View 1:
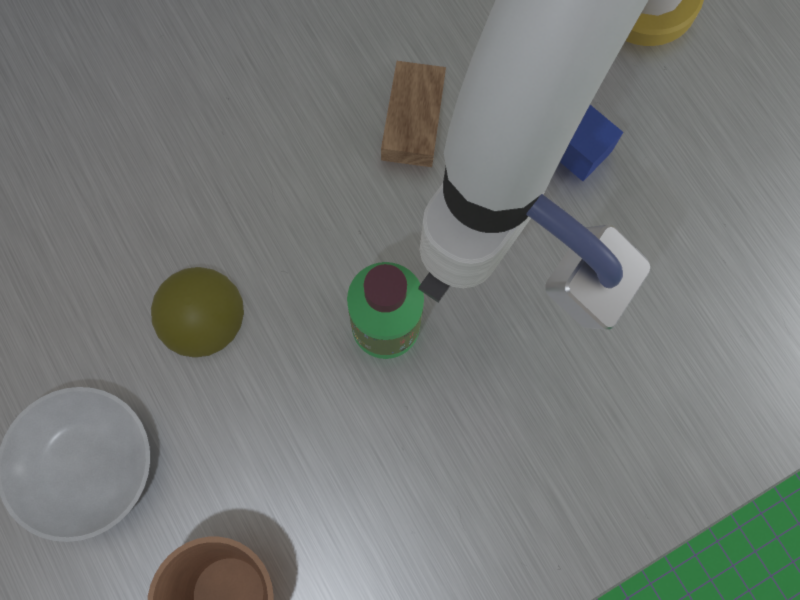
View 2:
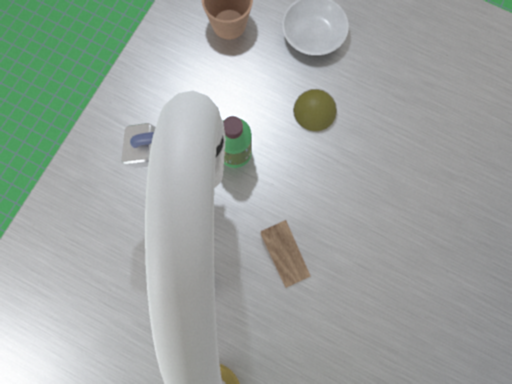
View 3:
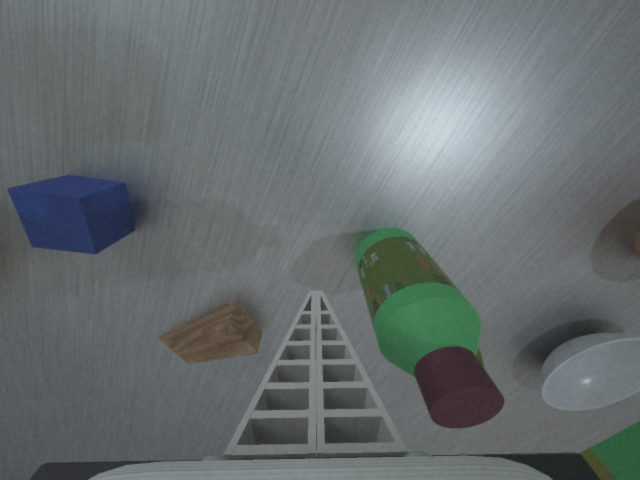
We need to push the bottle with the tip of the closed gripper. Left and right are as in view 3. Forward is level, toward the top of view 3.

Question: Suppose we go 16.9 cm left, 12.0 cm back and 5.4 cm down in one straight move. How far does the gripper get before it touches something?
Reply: All the way
